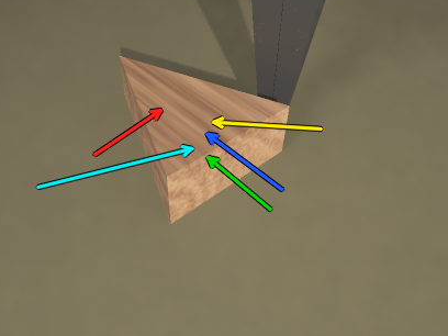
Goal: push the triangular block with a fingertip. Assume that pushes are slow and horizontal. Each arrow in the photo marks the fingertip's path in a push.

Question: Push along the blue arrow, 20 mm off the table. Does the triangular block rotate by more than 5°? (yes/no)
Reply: no

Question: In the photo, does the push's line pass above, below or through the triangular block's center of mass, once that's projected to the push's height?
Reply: Through it

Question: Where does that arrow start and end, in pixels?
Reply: From [282, 189] to [207, 134]
